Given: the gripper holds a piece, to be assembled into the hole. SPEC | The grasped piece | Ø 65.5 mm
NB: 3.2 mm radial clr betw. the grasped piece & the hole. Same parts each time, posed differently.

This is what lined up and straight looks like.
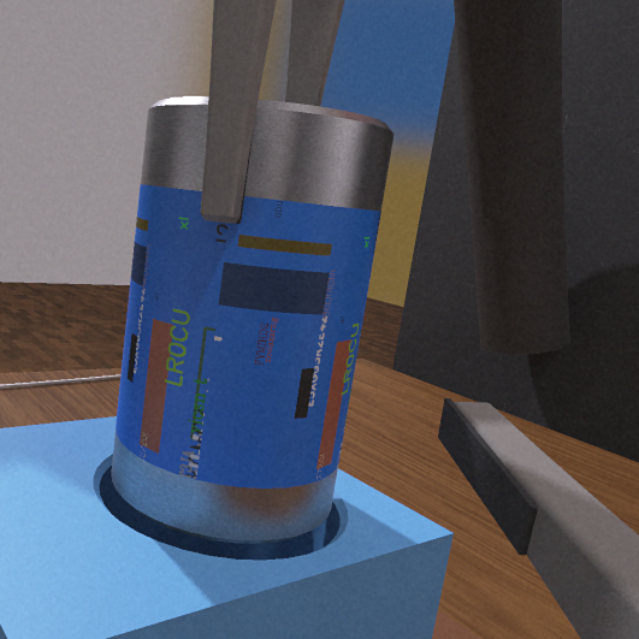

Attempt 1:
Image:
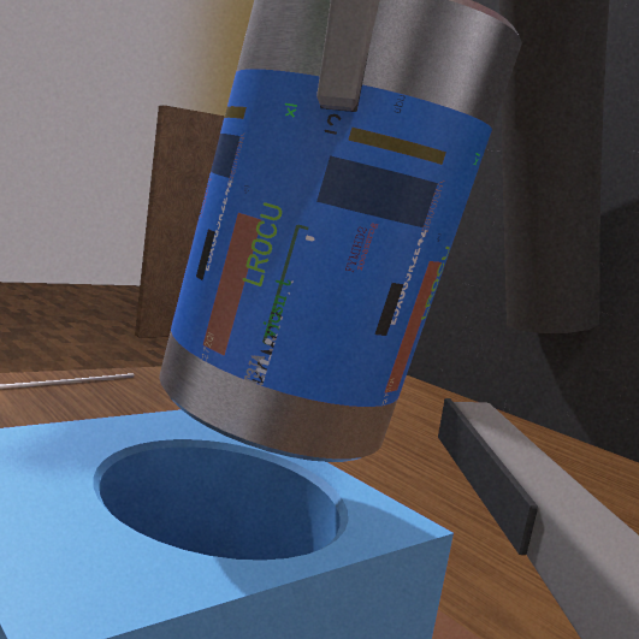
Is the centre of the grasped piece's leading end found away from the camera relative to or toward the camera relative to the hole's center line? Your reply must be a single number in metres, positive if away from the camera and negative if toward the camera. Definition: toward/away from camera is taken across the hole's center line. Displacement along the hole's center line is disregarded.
-0.0006
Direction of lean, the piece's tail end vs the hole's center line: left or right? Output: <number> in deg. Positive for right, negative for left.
+8
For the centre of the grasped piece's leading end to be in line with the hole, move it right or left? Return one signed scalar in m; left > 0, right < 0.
+0.0107
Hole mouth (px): (219,488)

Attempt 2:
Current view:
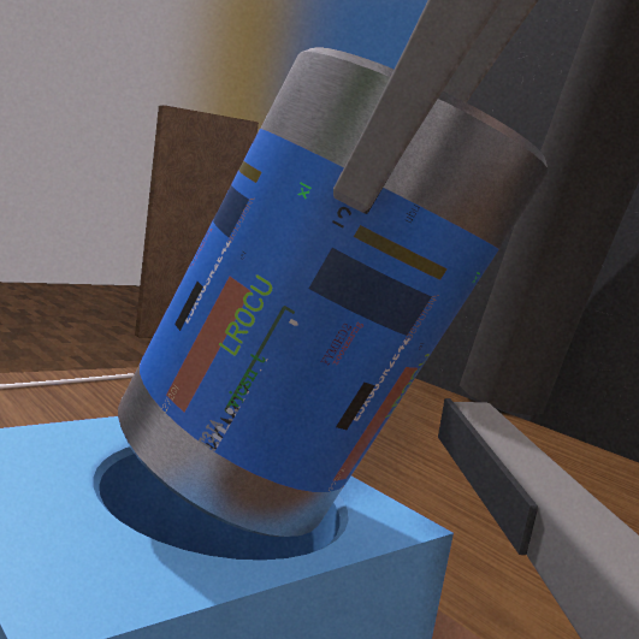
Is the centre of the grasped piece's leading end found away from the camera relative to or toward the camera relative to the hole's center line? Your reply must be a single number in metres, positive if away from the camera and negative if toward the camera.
-0.0055
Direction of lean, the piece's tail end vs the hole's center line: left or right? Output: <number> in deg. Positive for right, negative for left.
+20
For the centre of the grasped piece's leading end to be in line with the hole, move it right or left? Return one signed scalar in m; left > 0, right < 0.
-0.0016
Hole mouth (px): (219,488)

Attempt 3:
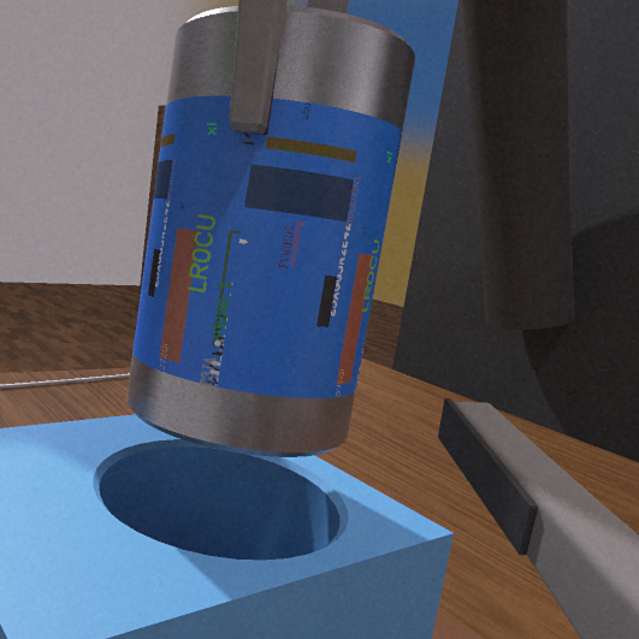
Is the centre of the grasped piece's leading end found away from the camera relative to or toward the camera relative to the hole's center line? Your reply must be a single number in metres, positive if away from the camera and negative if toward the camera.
+0.0030
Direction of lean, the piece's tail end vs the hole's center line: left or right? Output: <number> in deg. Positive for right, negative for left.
+1
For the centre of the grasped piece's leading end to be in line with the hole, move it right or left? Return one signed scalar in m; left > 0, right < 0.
+0.0017
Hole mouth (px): (219,488)

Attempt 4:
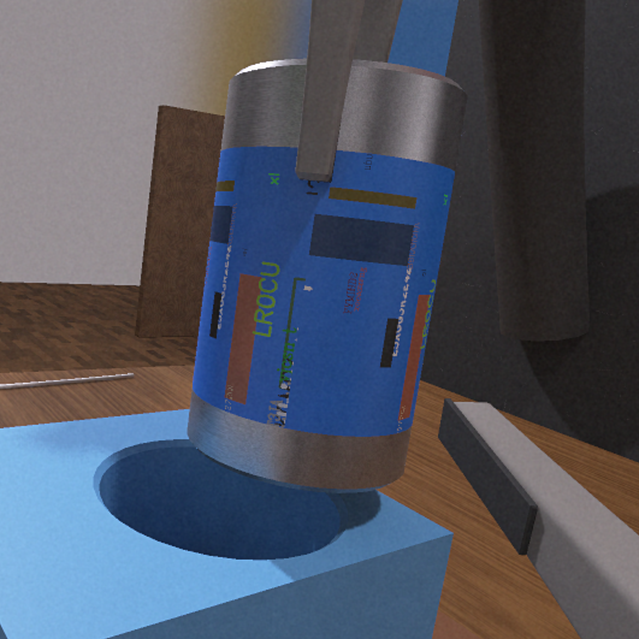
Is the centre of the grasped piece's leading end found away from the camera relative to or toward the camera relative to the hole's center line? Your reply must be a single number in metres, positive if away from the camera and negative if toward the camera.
+0.0102
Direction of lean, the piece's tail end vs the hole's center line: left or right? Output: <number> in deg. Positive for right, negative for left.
0
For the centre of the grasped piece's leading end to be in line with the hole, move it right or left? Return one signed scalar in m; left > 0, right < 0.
+0.0199
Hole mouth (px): (219,488)

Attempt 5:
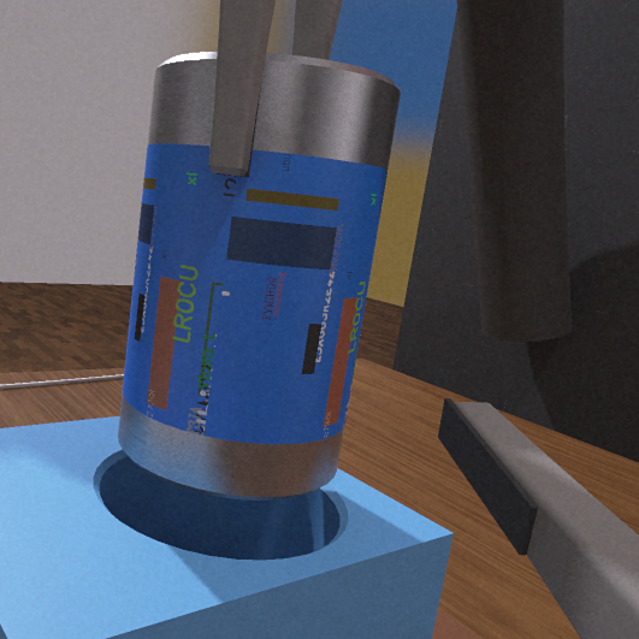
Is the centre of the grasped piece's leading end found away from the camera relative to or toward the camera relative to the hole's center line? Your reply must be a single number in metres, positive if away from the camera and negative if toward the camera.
+0.0028
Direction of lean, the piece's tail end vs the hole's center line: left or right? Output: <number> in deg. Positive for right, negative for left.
0
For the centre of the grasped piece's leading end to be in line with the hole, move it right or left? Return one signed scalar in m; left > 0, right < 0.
+0.0004
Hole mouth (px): (219,488)

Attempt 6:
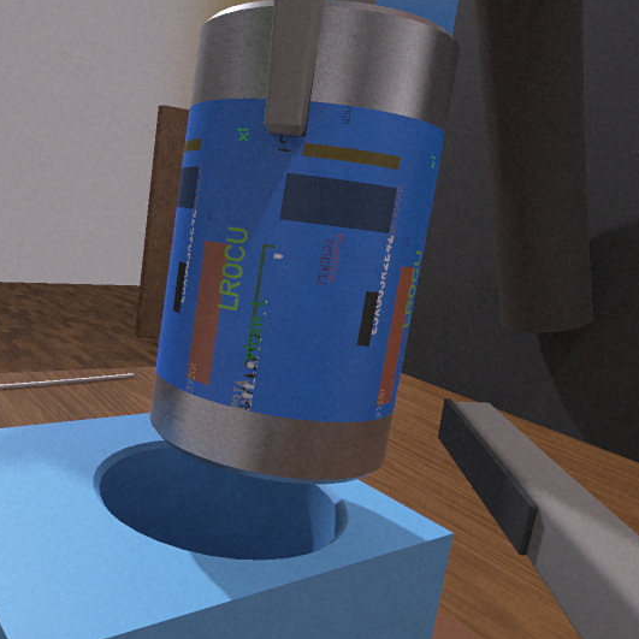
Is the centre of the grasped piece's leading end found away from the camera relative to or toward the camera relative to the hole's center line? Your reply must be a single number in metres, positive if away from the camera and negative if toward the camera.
-0.0065
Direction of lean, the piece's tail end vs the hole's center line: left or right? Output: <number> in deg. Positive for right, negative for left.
+1
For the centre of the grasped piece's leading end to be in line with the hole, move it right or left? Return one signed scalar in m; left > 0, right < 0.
+0.0106
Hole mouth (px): (219,488)

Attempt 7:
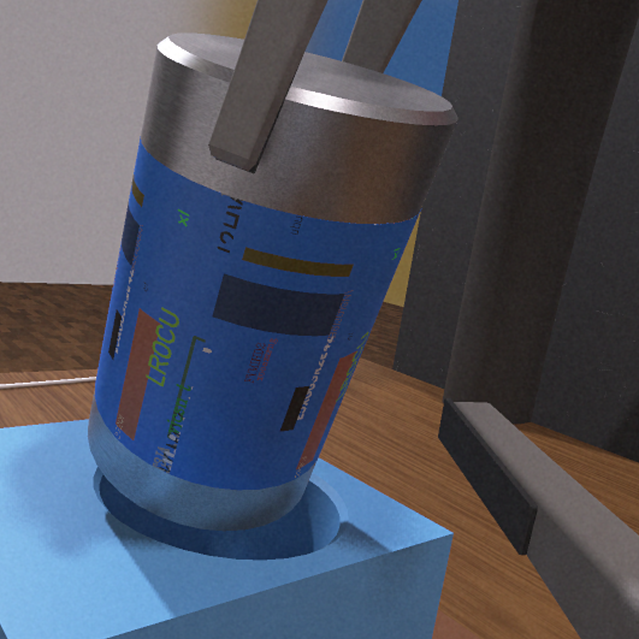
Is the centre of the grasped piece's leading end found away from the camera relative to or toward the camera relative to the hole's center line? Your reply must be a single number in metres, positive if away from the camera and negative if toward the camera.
-0.0025
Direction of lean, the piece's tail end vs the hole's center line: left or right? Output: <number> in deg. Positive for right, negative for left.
+8
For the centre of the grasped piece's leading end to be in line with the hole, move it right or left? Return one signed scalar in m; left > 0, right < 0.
-0.0080
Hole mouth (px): (219,488)
